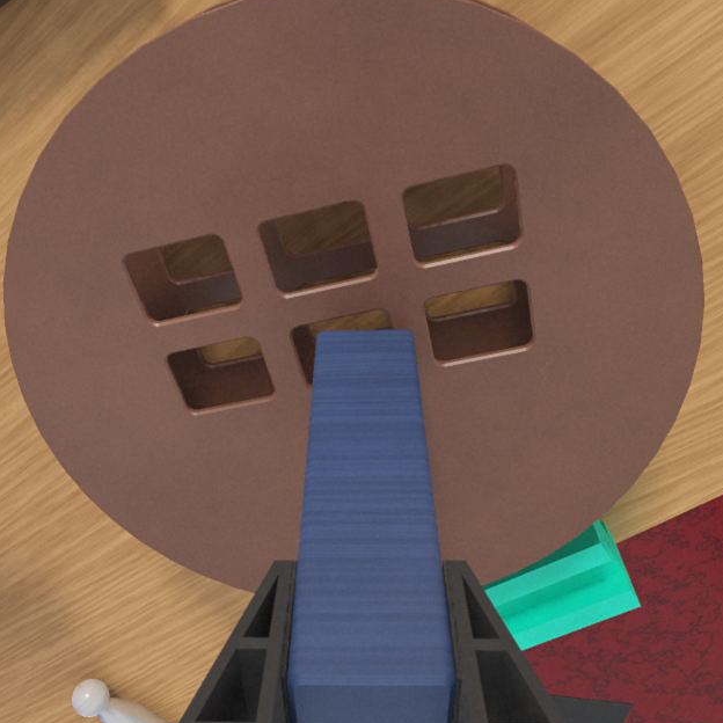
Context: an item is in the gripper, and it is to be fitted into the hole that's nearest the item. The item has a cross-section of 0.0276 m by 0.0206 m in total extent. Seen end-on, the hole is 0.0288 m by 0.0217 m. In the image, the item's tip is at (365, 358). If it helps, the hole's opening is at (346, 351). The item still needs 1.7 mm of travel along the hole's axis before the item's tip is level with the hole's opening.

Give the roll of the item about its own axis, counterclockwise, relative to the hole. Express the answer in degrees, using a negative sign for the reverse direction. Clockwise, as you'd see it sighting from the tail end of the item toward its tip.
-12.2

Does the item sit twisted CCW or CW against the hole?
It sits twisted 12.2° CW.

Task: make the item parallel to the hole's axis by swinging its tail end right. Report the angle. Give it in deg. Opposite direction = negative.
-0.5

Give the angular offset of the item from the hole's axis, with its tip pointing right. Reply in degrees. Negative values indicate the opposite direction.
-0.5

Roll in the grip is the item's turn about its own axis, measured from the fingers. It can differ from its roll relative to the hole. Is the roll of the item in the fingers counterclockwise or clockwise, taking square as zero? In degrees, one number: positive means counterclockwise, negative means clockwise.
0.0

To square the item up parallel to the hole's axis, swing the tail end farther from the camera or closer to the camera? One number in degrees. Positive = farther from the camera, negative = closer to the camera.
-2.3

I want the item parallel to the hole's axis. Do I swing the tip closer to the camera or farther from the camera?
Farther

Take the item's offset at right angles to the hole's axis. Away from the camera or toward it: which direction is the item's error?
Away from the camera.
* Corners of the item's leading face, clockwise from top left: (320, 332), (409, 331), (407, 384), (323, 385)
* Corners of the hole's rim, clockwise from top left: (289, 329), (386, 308), (401, 373), (308, 391)
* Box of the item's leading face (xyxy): [320, 331, 409, 385]
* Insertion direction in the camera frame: [0.04, -0.55, 0.83]
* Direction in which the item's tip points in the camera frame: [0.03, -0.59, 0.81]
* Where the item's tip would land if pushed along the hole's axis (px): (365, 356)
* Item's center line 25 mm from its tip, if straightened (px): (365, 405)
